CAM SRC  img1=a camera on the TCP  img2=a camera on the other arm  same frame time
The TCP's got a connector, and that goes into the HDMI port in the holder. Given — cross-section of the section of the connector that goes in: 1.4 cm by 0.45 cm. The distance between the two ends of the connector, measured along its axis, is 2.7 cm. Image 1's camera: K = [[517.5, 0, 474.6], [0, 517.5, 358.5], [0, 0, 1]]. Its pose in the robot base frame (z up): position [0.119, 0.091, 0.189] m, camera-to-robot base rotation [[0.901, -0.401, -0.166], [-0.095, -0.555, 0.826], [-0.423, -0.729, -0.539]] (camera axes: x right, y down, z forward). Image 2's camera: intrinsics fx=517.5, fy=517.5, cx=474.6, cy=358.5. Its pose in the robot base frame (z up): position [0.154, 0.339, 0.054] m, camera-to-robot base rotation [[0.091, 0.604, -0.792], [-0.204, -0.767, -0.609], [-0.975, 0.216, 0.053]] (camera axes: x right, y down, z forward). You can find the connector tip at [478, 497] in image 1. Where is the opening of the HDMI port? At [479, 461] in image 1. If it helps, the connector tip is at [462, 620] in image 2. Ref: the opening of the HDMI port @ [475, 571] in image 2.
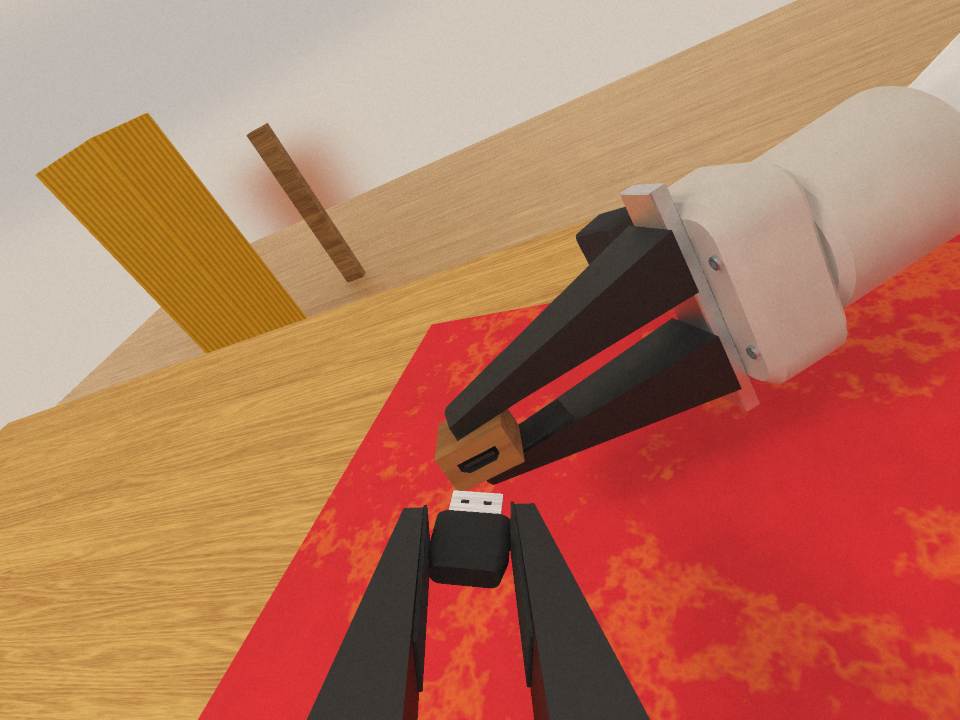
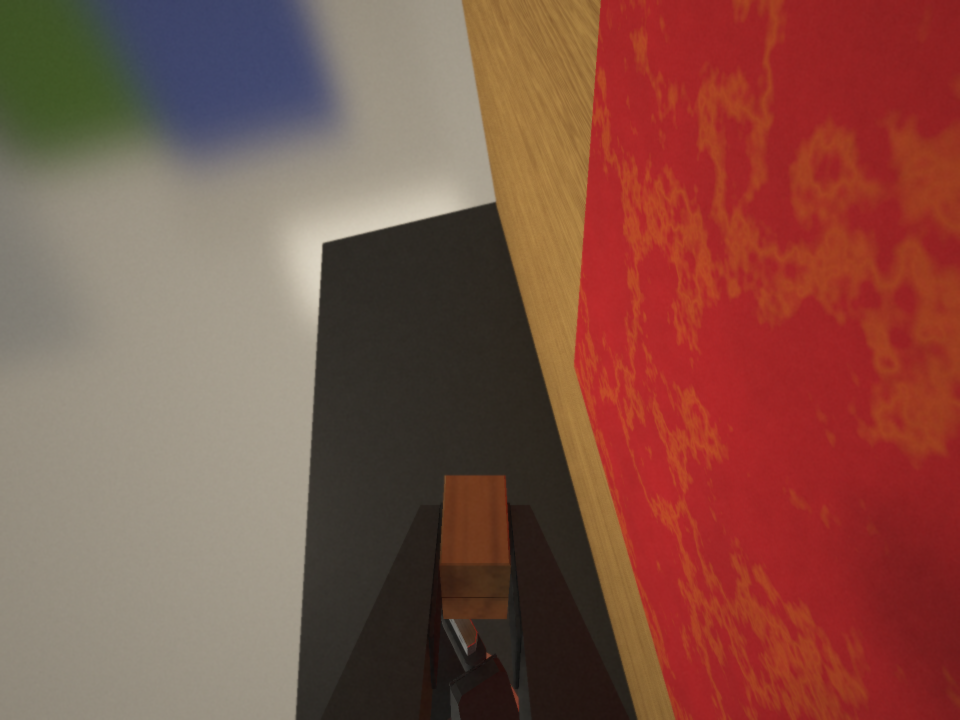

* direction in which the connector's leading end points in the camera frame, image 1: [0.13, -0.47, 0.87]
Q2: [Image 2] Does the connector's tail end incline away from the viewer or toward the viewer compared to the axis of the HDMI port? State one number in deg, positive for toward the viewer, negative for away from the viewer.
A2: -9
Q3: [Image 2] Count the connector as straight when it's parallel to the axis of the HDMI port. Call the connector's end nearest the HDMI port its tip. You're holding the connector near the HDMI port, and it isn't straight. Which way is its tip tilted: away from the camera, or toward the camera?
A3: toward
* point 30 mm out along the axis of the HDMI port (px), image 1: [481, 524]
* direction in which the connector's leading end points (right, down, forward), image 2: [0.00, -0.69, -0.73]
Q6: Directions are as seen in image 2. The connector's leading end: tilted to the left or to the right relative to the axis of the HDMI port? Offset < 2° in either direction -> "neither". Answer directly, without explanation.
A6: neither
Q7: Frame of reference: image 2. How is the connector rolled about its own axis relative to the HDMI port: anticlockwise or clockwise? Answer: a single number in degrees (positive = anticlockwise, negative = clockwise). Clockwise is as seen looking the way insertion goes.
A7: -30
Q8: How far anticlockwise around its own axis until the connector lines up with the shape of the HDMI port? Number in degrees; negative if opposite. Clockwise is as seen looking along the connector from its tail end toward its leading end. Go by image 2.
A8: 30
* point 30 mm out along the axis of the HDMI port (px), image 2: [475, 625]
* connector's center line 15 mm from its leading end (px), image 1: [471, 538]
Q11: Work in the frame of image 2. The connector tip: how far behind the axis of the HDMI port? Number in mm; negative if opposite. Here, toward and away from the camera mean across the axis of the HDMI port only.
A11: -1.3
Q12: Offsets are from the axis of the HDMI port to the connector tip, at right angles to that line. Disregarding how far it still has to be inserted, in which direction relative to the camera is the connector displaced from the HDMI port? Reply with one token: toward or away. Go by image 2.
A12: toward
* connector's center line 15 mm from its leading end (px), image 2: [463, 635]
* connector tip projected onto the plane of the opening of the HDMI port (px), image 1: [477, 450]
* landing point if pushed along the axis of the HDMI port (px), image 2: [460, 576]
